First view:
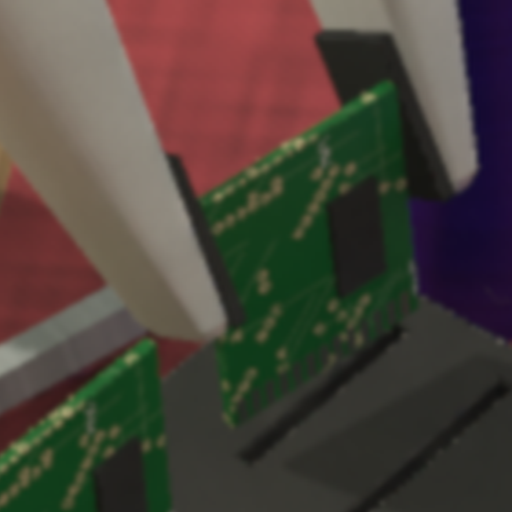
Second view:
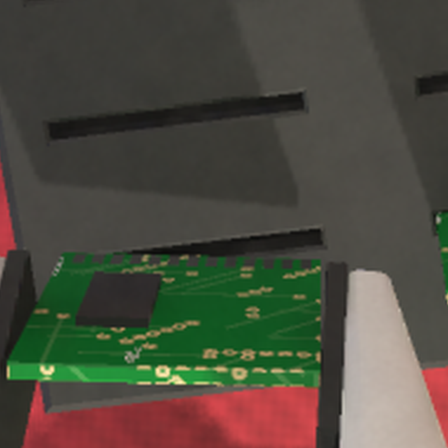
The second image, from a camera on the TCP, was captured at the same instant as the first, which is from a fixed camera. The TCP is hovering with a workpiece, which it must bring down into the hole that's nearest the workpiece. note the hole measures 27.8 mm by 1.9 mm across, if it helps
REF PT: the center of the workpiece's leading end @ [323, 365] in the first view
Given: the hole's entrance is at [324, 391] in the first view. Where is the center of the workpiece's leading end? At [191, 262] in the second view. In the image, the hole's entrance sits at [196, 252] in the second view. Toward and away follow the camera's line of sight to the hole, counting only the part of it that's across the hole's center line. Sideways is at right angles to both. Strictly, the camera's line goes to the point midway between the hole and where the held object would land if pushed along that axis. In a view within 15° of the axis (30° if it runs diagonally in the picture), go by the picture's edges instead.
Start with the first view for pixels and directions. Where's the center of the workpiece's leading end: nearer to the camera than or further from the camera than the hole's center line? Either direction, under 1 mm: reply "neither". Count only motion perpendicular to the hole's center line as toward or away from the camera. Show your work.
The first view: leading end at [323, 365], hole at [324, 391]
The second view: leading end at [191, 262], hole at [196, 252]
Let g be the gap along the axis, d the offset away from the first view's camera, and s the offset to the right in the first view
s ≈ 0.0 mm
In the first view it looks 2.9 mm out along the axis: 0.71 g + 0.7 d = 2.9
In the second view it looks 1.2 mm out along the axis: 0.28 g + 0.92 d - 0.29 s = 1.2
Solving: g = 4.0 mm, d = 0.1 mm
Answer: neither
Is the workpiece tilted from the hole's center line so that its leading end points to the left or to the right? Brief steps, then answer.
Leading end at [323, 365]
30 mm back along its center line: [299, 171]
If it were straight, that would be at [310, 169]
The difference has a component of 11.4 px to the left
At about 9.09 px/mm, that's 11.4 / 9.09 = 1.3 mm
Its tail end leans asin(1.3 / 30) = 2° that way, so its leading end points to the right
Answer: right
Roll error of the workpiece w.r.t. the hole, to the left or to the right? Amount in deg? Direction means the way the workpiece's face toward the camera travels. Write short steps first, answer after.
Across its leading end, its midline runs from [230, 426] to [414, 306]
Matched to the hole, that would run from [243, 436] to [400, 297]
So it's rolled about 9° to the left
Answer: left, 9 degrees
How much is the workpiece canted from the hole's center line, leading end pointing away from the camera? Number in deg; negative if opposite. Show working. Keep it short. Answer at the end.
If it were straight, the workpiece would be seen about 46° from end-on
It's seen about 45° from end-on
Its tail end leans 46 - 45 = 1° nearer to the camera, so its leading end points further from the camera
Answer: 1
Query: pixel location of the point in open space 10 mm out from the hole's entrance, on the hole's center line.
[320, 328]
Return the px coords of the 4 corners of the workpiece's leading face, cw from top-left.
[225, 422], [410, 302], [419, 309], [234, 430]
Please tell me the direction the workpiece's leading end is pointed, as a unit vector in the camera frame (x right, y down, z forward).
[0.11, 0.79, 0.60]
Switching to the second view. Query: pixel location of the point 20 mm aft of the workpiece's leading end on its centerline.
[177, 322]
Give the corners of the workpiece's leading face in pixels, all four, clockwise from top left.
[63, 251], [320, 259], [319, 273], [63, 265]
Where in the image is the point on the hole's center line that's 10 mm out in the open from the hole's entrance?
[186, 277]
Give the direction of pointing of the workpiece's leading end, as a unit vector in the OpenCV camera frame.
[-0.02, -0.24, 0.97]
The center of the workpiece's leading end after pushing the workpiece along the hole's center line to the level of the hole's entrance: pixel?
[195, 252]
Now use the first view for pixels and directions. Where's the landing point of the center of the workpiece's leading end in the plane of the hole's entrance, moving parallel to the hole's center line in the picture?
[325, 391]
